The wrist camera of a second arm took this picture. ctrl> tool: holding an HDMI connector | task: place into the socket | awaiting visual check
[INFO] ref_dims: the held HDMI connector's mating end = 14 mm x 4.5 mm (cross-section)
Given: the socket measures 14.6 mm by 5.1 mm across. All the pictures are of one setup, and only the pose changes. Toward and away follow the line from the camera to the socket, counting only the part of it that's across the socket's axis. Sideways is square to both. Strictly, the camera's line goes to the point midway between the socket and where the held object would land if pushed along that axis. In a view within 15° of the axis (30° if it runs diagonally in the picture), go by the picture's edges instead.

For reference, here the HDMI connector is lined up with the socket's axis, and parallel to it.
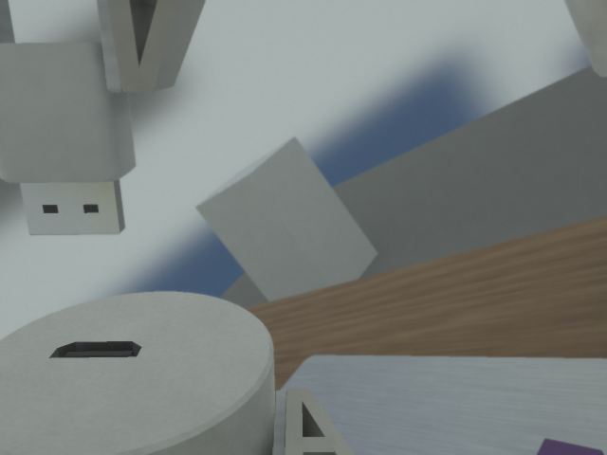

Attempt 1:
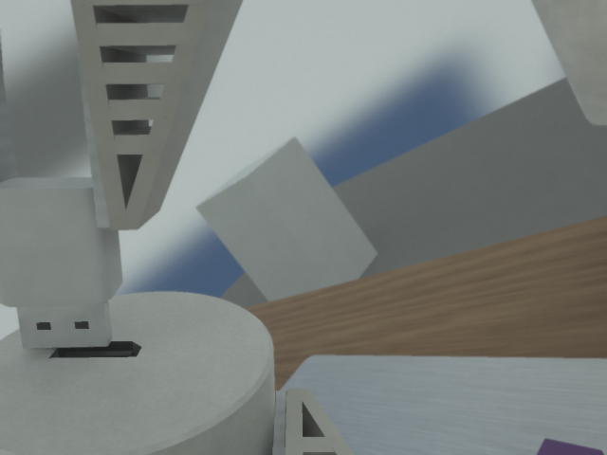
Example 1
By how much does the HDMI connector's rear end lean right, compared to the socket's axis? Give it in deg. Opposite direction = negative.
2
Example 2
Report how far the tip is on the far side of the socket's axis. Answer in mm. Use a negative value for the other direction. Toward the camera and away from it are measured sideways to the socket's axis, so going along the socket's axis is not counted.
3.2
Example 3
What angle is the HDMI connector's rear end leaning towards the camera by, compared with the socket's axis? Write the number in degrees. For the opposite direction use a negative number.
-2
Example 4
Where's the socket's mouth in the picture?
(98, 349)
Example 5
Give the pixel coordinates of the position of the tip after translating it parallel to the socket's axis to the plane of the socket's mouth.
(71, 346)
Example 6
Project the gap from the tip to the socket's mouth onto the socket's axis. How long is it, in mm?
0.8 mm

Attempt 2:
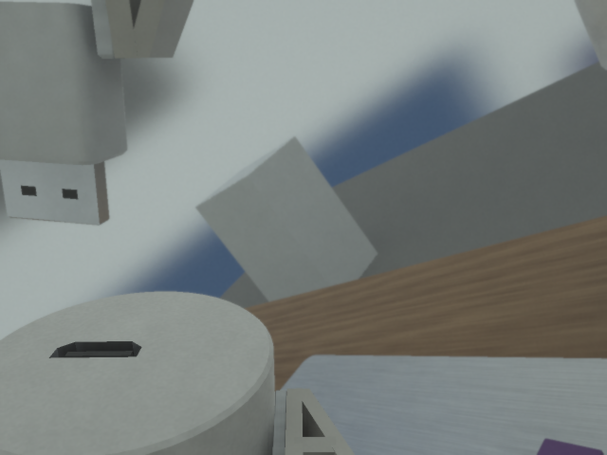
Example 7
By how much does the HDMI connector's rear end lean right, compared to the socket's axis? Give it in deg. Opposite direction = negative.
2
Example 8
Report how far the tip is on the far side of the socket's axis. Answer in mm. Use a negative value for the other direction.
-6.9
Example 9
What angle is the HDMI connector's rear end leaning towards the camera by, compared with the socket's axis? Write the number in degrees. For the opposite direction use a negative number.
1
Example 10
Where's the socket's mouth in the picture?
(98, 349)
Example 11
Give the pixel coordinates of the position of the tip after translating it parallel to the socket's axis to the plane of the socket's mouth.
(87, 373)
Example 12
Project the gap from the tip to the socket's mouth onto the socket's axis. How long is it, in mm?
26.0 mm

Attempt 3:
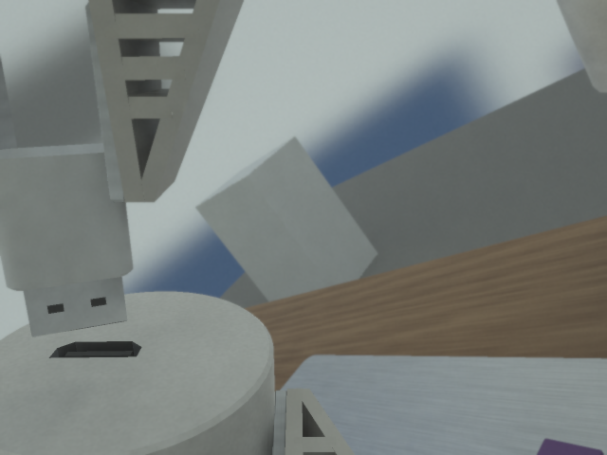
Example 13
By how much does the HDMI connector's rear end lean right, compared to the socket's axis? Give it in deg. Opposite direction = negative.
0
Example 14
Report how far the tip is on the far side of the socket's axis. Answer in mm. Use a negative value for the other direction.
-2.7
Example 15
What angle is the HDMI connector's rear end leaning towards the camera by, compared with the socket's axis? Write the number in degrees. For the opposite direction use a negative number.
0
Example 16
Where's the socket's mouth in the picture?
(98, 349)
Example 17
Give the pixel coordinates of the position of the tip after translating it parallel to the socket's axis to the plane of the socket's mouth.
(87, 359)
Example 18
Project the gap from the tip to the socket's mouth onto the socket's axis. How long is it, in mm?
6.8 mm

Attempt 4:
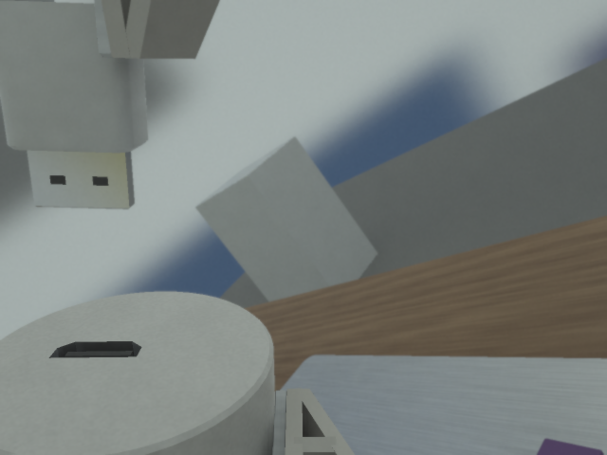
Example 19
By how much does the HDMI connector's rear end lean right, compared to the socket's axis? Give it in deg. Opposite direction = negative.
2
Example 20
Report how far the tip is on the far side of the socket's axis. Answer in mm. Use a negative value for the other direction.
-2.8
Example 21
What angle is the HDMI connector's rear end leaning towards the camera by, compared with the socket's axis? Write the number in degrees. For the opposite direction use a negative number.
1
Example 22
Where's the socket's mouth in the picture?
(98, 349)
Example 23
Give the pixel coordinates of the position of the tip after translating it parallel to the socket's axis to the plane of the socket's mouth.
(109, 355)
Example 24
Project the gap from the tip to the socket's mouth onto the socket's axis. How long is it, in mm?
26.4 mm

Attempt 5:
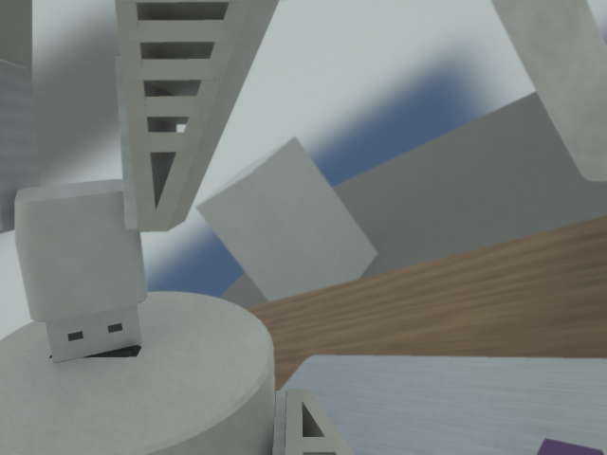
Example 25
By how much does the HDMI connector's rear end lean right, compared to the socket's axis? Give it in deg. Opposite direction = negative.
0
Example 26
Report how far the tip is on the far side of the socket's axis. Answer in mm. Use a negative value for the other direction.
0.1
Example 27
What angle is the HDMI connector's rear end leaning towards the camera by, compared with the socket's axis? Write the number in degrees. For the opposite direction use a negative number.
0
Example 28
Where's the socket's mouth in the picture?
(98, 349)
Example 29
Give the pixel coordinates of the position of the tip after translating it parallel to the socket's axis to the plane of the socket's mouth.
(98, 348)
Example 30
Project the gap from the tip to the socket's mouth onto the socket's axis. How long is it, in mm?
0.2 mm

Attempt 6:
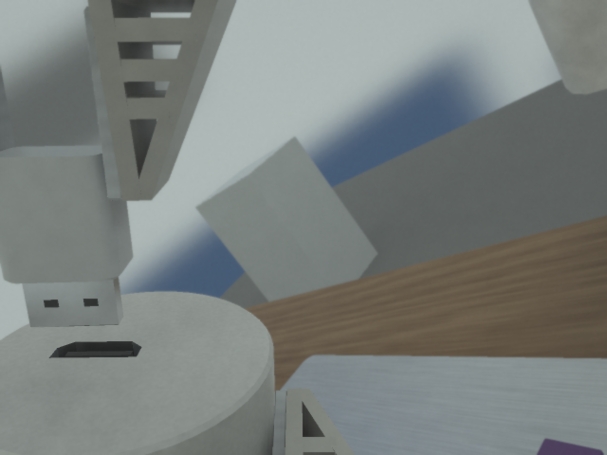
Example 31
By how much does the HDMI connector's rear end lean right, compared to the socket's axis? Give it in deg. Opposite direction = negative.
0
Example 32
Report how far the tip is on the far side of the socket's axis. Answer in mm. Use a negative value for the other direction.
-0.8
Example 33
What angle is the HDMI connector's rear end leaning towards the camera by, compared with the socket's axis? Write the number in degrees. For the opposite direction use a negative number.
0
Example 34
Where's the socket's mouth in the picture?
(98, 349)
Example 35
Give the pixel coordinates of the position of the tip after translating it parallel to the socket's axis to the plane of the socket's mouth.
(85, 354)
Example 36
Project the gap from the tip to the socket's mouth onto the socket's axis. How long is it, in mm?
6.5 mm

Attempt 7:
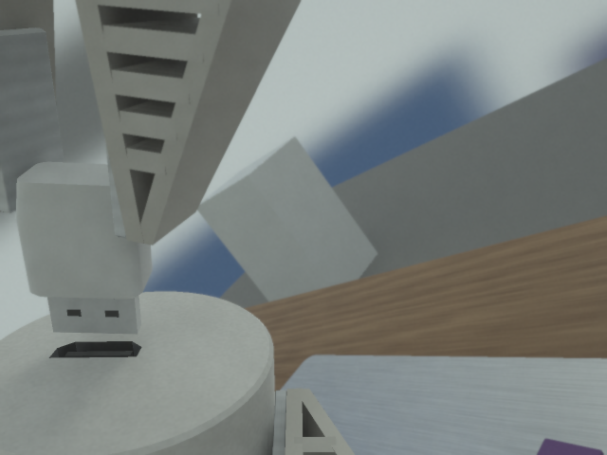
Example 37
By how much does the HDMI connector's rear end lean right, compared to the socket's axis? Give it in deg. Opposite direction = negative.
1
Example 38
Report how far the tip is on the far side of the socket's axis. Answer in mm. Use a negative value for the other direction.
1.9
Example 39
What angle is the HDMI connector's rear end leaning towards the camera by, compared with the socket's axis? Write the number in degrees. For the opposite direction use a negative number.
8
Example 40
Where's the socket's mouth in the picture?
(98, 349)
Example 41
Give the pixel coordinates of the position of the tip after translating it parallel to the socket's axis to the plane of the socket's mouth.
(102, 343)
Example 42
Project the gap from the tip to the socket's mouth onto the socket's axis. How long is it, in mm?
3.3 mm
